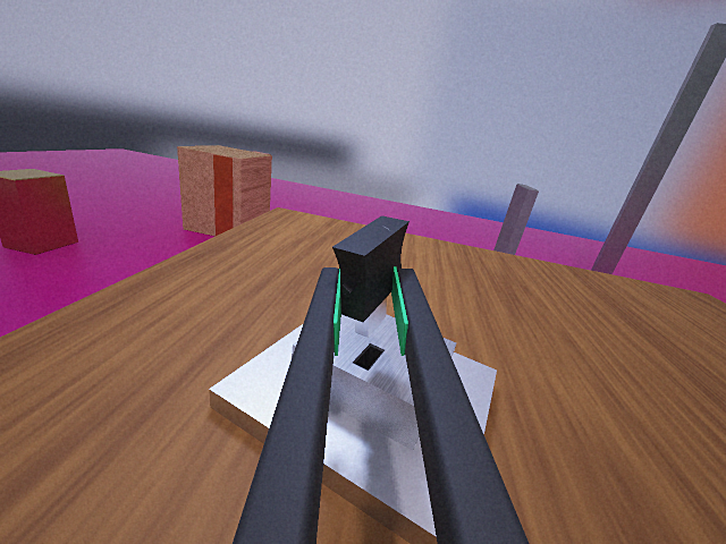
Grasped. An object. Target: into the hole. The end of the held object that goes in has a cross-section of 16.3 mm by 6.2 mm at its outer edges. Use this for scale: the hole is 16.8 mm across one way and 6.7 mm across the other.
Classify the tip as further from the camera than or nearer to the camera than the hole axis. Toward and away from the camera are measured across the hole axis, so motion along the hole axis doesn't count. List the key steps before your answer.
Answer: Tip at (370, 325), hole at (369, 356)
Gap along the axis ≈ 20.2 mm
Pushed straight in, it lands at (363, 362)
Its miss has a component of 7.1 px nearer to the camera
Scale that way ≈ 1.39 px/mm
Offset = 7.1 / 1.39 = 5.1 mm
=> Nearer

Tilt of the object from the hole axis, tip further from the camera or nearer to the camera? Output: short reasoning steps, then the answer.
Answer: Tip at (370, 325)
30 mm back along its center line: (373, 263)
If it were straight, that would be at (383, 261)
The difference has a component of 3.2 px nearer to the camera
At about 0.95 px/mm, that's 3.2 / 0.95 = 3.4 mm
Its back end leans asin(3.4 / 30) = 7° that way, so its tip points further from the camera
=> Further

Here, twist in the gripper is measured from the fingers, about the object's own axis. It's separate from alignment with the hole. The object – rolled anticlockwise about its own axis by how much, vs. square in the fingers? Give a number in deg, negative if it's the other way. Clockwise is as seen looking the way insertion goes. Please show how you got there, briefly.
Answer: Across its tip, its midline runs from (364, 322) to (377, 327)
Square in the fingers, that would run from (364, 325) to (377, 325)
So it's rolled about 30° clockwise
=> -30

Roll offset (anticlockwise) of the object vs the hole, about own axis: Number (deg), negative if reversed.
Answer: -1

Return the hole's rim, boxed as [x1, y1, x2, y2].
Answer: [354, 344, 382, 368]

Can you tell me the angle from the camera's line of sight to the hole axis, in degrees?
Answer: 52°

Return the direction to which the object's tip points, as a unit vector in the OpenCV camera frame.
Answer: [-0.02, 0.87, 0.49]
